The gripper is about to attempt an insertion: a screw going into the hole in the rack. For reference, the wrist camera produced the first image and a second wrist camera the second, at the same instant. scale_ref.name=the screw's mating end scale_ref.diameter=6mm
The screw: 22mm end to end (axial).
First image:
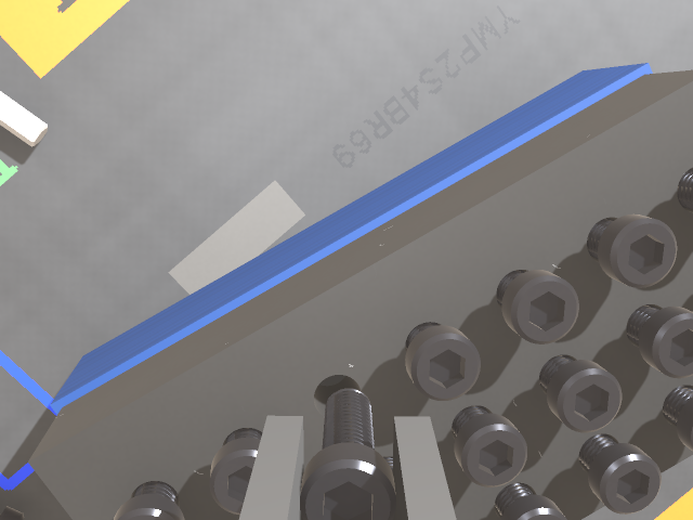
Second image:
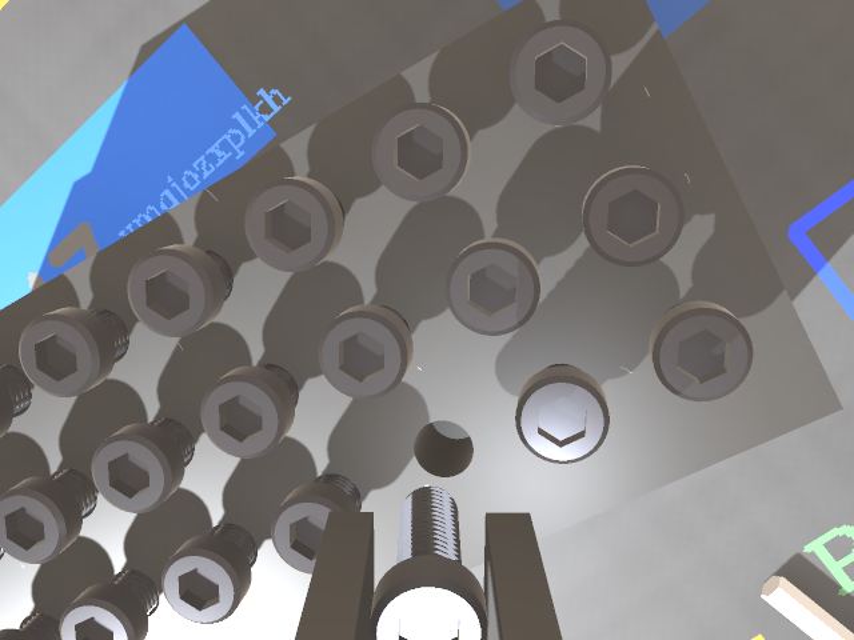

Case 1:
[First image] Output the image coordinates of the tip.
(348, 409)
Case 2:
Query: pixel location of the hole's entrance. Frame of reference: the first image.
(337, 397)
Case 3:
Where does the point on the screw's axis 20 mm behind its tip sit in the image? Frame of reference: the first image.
(348, 494)
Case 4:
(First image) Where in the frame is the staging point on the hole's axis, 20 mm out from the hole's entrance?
(359, 467)
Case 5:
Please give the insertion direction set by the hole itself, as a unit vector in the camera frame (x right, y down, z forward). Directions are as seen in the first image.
[-0.14, -0.22, 0.97]
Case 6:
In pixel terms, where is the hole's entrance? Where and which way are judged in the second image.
(443, 449)
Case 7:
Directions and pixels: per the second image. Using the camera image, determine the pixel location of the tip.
(429, 511)
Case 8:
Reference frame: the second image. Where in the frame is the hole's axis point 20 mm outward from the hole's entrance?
(415, 527)
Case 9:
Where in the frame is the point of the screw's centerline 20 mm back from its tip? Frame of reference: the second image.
(428, 619)
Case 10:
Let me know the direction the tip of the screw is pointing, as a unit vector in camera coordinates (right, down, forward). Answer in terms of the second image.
[0.00, -0.22, 0.98]
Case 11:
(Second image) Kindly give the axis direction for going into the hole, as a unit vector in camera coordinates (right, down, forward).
[0.14, -0.22, 0.96]
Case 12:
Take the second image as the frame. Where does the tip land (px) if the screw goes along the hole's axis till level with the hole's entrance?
(442, 472)
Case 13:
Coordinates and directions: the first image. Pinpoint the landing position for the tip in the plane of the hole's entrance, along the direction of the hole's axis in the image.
(338, 378)
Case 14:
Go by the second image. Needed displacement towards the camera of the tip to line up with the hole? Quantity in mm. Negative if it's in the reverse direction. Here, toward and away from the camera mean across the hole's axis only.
+2.8
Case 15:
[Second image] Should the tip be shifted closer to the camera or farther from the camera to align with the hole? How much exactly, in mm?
closer, 2.8 mm
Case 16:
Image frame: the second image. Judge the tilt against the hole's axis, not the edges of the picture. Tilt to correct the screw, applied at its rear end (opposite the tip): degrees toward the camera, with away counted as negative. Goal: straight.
-3°
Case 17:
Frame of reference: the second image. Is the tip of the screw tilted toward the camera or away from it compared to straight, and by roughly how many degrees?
Away from the camera, 3°
